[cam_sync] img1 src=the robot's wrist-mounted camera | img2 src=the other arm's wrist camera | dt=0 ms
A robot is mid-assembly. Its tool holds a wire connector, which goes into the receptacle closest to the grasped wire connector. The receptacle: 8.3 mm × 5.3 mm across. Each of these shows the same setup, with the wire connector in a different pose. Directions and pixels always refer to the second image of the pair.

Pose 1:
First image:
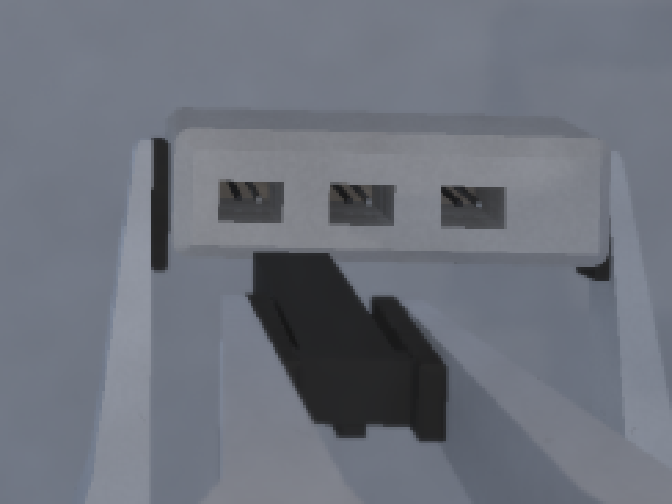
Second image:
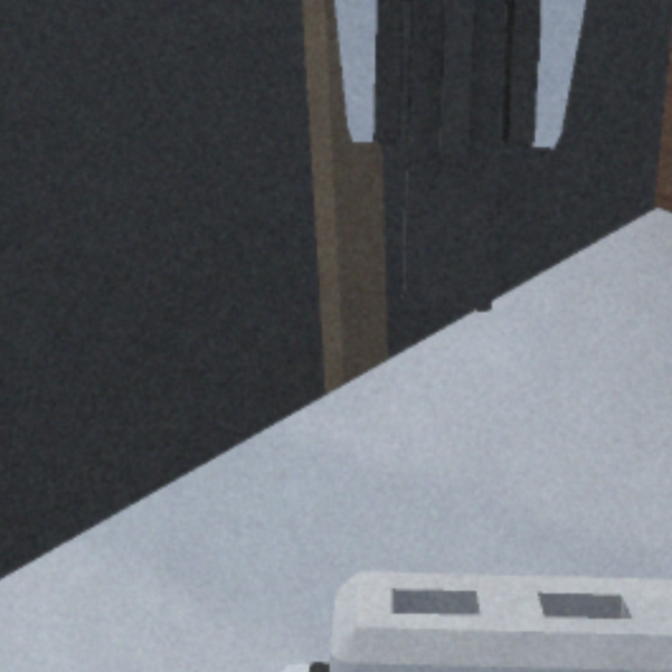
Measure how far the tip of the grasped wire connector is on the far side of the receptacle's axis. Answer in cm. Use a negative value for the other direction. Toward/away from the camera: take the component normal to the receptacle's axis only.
0.0

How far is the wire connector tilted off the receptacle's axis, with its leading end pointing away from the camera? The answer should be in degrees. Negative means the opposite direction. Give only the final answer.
0

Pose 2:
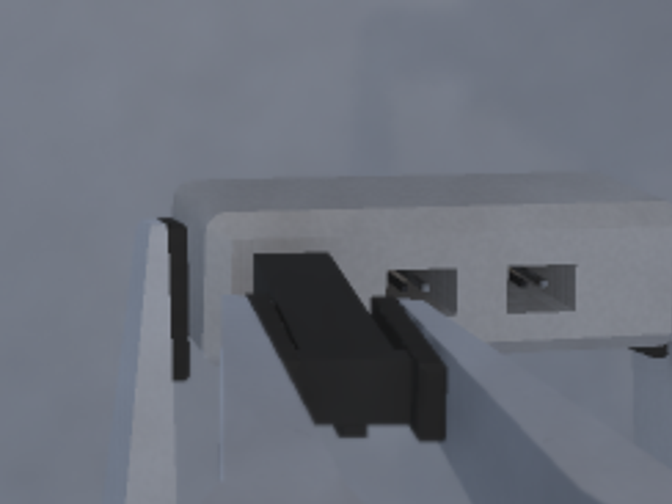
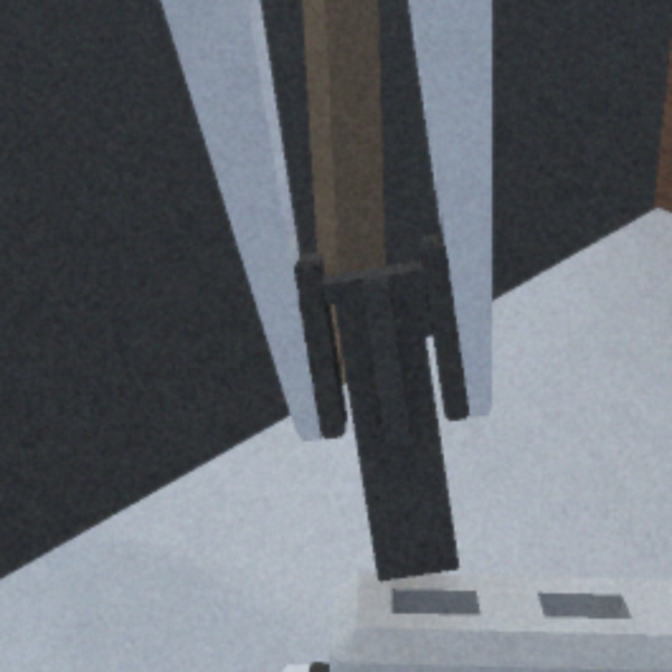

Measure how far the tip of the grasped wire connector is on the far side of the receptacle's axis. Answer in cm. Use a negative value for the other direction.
+0.3

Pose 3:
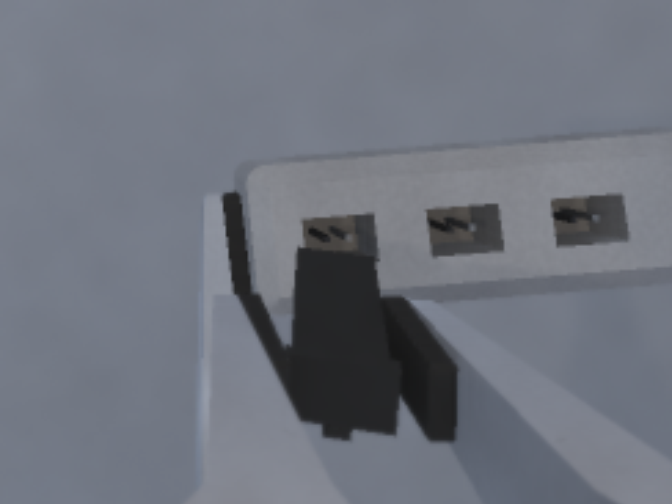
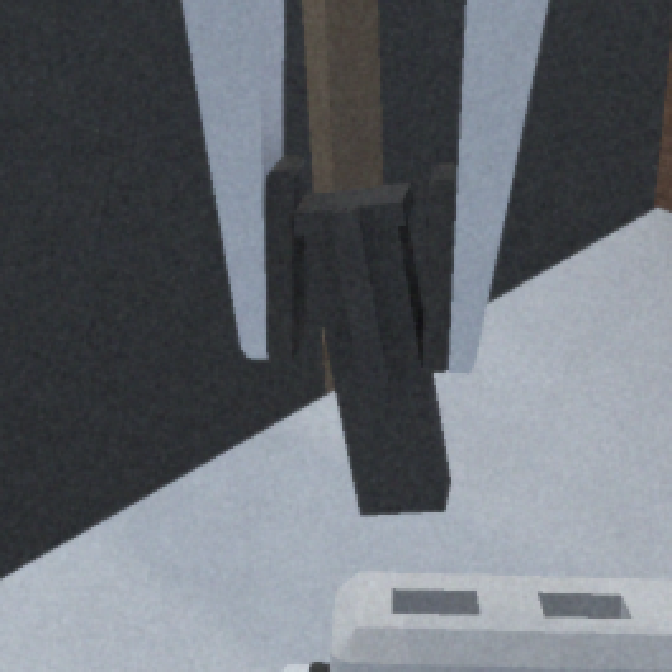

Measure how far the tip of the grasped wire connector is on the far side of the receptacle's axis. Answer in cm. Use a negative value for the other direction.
-0.2

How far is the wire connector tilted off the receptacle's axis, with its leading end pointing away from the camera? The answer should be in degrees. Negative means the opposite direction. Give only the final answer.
+11
